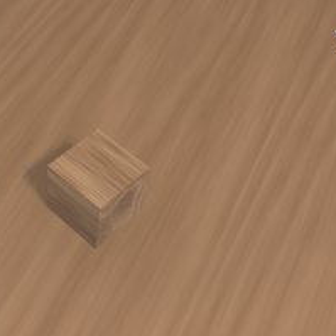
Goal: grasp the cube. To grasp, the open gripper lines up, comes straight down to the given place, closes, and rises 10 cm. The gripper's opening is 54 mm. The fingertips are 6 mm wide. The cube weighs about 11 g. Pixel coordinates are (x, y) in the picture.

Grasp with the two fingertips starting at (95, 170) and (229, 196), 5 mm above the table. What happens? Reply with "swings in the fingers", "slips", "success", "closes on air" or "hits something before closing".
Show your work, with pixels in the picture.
Way in: a finger hits the cube at (86, 136).
Answer: hits something before closing
